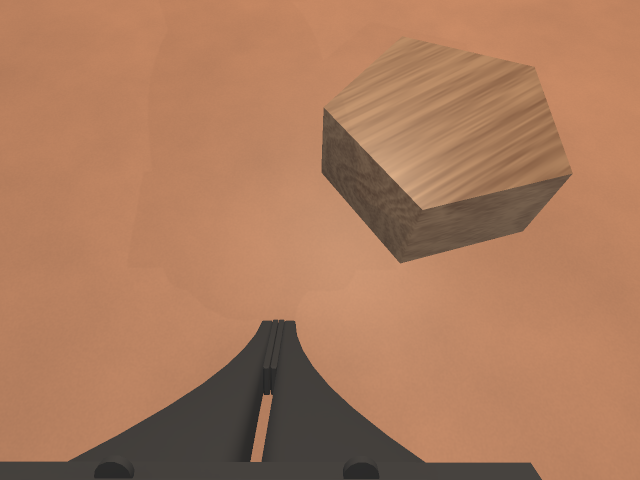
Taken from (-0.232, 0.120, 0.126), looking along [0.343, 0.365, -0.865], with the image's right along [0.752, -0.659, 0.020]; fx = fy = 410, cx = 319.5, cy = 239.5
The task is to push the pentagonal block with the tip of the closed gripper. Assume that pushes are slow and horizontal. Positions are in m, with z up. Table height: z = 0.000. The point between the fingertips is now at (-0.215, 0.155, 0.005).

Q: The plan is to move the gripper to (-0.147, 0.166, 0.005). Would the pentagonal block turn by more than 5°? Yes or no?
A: No

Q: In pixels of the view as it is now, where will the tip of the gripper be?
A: (405, 191)

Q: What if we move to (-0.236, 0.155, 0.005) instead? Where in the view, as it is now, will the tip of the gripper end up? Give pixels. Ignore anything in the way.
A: (219, 379)

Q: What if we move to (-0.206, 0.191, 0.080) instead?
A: (169, 28)

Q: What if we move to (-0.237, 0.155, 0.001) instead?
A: (219, 384)
